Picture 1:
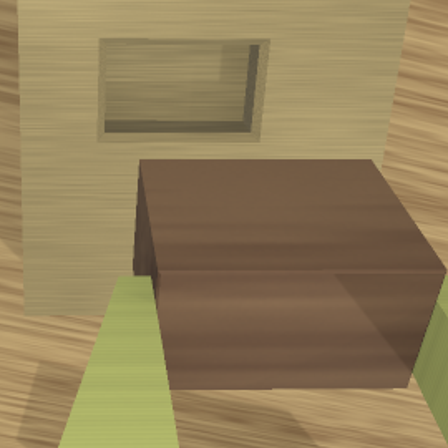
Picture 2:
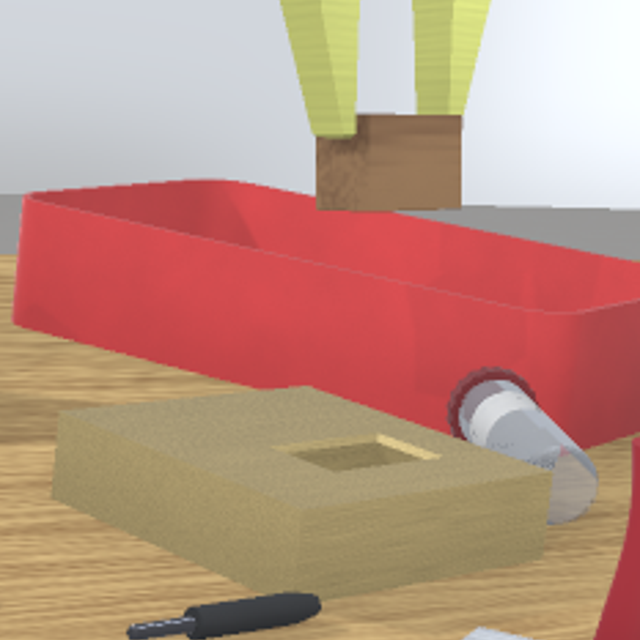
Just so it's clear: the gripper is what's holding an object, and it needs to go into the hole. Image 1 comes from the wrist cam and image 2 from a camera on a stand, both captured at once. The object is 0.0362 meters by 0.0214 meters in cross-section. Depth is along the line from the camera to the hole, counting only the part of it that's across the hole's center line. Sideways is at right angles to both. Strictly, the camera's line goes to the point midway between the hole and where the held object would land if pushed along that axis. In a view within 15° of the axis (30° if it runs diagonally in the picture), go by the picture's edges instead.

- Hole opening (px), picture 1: [181, 92]
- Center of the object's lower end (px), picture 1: [246, 213]
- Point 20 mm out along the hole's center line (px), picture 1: [194, 119]
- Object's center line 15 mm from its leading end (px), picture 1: [269, 275]
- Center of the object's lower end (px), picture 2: [389, 209]
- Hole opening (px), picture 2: [356, 451]
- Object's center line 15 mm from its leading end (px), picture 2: [389, 156]
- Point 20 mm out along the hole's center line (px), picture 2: [364, 383]
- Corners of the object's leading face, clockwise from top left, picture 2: [315, 209], [408, 207], [461, 209], [368, 212]
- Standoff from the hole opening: 70 mm
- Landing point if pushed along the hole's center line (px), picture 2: [361, 453]
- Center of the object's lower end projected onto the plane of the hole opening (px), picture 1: [181, 84]
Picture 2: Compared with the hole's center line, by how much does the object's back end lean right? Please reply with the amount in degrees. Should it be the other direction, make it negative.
-6
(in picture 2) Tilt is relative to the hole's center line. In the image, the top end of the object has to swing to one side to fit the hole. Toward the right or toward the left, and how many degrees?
Toward the right, 6°
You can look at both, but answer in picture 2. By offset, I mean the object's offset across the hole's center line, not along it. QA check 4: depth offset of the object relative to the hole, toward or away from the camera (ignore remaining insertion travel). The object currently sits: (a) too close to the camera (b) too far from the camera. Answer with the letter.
a
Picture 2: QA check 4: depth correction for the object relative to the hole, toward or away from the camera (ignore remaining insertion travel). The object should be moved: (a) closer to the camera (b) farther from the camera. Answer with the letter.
b
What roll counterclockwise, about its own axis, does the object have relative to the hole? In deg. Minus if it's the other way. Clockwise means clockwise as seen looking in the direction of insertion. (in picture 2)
0
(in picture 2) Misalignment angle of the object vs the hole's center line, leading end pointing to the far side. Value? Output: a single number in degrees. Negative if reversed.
-6
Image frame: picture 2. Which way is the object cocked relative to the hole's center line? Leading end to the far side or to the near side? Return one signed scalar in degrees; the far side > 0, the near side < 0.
-6
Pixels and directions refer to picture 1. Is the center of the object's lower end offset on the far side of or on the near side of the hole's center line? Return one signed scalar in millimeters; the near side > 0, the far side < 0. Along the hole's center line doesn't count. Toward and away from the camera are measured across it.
2
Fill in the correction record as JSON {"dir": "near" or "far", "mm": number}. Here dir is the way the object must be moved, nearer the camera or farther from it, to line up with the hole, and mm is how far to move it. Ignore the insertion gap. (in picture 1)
{"dir": "far", "mm": 2}
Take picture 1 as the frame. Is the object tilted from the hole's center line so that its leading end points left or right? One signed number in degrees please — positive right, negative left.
4
